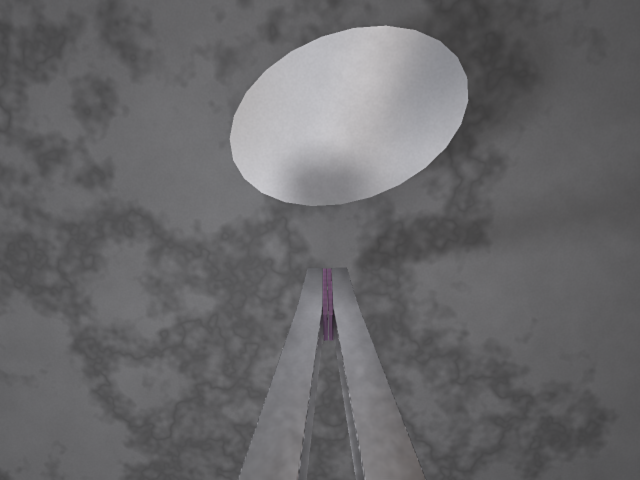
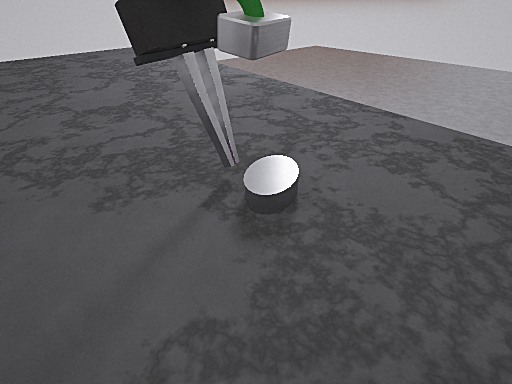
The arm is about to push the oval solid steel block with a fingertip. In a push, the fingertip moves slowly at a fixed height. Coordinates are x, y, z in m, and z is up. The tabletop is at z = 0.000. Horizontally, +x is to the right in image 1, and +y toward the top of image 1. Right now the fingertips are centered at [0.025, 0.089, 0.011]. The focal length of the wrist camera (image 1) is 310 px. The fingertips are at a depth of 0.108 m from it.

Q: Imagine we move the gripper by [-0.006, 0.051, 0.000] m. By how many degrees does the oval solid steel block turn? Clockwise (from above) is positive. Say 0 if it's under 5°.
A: 18
